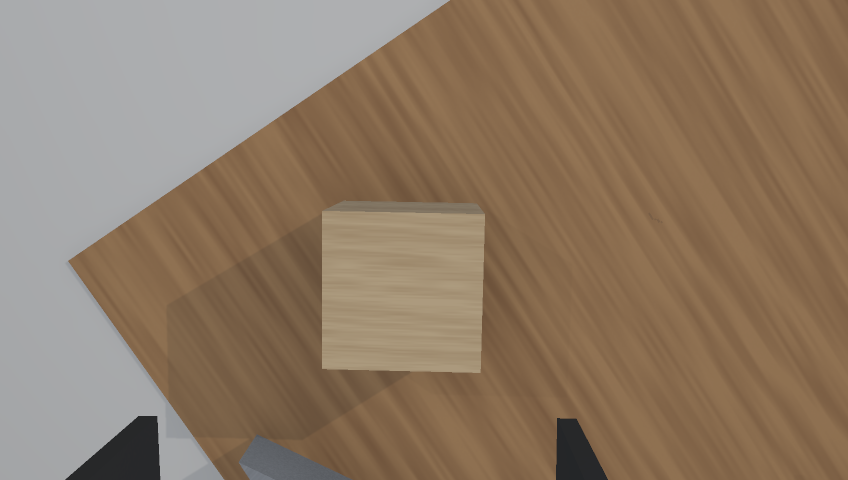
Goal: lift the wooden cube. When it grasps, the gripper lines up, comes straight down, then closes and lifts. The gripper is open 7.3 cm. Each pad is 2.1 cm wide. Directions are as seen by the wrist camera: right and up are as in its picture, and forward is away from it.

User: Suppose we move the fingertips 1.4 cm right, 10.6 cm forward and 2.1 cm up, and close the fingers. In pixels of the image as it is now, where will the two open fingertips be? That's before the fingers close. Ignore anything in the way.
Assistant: (319, 305) and (540, 305)

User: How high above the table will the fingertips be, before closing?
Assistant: 4.1 cm

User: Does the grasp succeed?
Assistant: Yes.
